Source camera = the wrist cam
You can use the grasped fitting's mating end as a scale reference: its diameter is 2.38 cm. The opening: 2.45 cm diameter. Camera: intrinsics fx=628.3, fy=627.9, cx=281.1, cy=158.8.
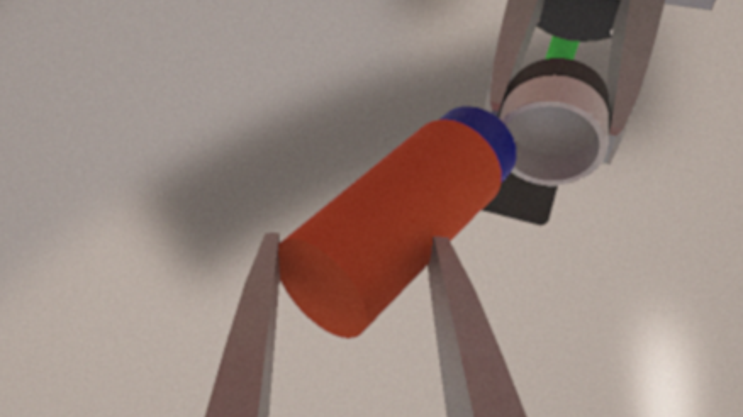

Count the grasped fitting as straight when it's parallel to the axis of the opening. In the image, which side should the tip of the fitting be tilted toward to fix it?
Left

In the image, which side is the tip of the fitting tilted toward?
Right

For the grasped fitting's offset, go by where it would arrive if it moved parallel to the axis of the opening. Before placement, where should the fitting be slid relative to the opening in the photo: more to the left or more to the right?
It should be slid more to the right.
